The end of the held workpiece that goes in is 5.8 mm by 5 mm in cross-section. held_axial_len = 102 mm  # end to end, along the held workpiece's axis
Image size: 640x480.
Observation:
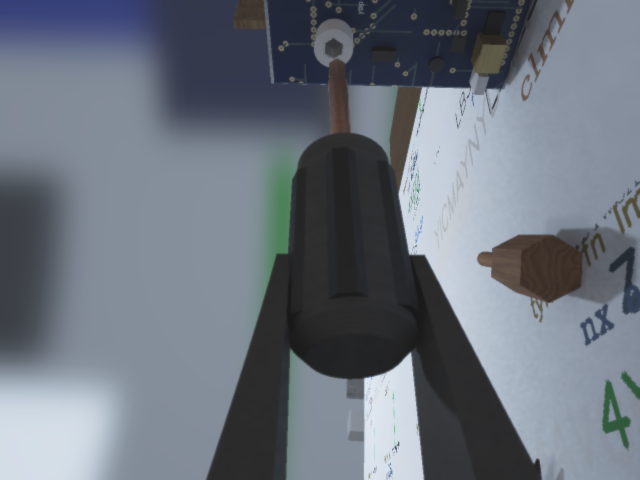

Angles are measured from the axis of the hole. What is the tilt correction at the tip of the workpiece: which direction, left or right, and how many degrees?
Right, 4°
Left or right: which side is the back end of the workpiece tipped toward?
Right
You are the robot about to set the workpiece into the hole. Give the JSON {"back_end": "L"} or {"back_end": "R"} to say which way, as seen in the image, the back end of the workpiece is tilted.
{"back_end": "R"}
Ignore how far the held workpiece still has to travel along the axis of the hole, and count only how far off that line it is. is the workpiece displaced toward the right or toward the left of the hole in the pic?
toward the right
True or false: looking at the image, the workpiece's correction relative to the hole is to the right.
False
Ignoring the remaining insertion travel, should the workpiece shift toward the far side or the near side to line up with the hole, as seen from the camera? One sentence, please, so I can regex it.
It should shift toward the near side.
